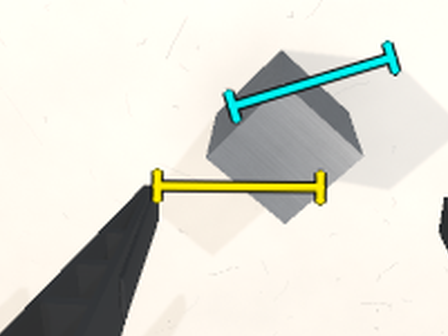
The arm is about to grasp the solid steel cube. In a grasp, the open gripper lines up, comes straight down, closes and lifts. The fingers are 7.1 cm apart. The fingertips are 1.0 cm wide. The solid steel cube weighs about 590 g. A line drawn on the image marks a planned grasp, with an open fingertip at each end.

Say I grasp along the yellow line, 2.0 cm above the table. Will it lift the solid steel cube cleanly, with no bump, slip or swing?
No.
